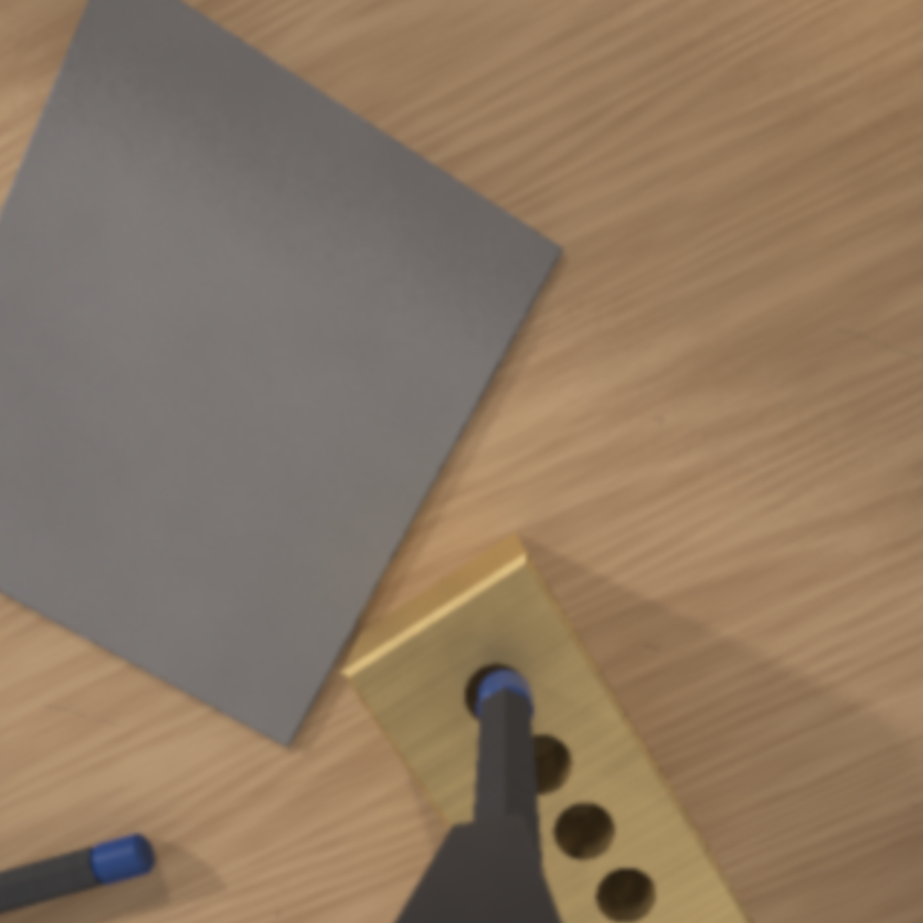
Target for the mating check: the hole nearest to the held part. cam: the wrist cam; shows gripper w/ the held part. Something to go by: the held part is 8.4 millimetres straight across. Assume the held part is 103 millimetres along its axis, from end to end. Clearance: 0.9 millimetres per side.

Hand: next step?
Swing the held part's rear end 2.9° up in the image, pivoting on its leading end. Shift the held part 1.4 mm left. Then push it straight in.
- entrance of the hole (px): [496, 695]
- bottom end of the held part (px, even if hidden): [505, 694]
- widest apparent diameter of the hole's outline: 64 px
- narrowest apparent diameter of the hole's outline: 63 px
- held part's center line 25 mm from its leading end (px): [505, 743]
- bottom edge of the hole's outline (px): [496, 726]
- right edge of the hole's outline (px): [528, 695]
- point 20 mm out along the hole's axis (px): [500, 726]
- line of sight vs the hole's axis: 12.7°
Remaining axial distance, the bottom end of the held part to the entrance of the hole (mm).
Unclear when looking along the axis: about 0 to 13 mm. A side view would settle it.
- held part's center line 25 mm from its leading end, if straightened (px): [512, 735]
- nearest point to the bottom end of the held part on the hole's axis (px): [496, 696]
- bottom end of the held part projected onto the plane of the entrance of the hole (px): [505, 694]
